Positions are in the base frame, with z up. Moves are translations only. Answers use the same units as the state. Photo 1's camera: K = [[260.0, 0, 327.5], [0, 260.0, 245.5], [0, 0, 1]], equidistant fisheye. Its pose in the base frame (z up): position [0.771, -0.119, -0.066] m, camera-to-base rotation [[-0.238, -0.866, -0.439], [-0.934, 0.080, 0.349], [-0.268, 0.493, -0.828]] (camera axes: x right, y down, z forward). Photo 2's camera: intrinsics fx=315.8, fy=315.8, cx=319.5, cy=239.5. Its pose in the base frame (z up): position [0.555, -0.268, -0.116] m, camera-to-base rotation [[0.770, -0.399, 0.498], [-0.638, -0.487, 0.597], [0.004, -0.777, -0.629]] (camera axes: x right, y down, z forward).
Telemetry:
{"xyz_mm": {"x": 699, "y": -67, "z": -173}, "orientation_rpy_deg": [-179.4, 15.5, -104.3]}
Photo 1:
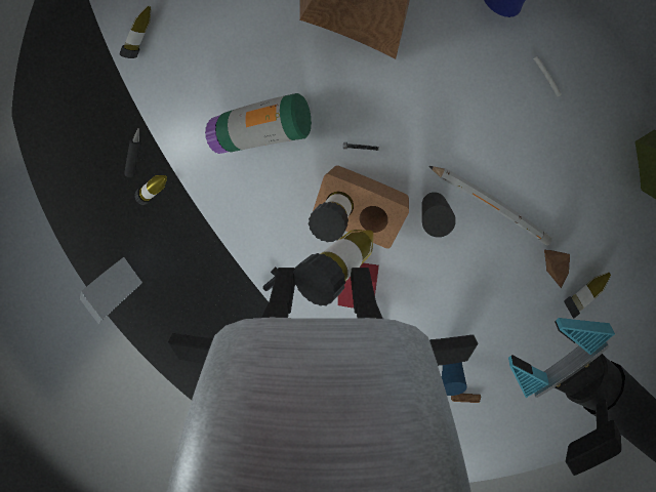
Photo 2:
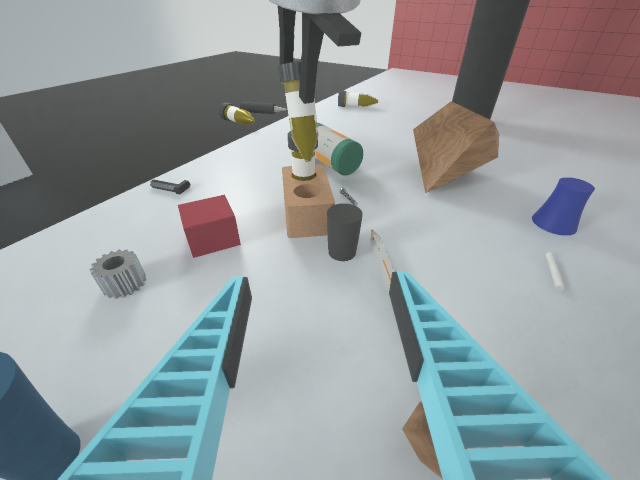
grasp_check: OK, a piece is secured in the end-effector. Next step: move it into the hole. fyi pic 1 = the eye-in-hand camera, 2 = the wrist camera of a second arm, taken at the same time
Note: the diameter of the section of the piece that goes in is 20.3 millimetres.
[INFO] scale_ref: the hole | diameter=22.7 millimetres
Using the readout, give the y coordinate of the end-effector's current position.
-67
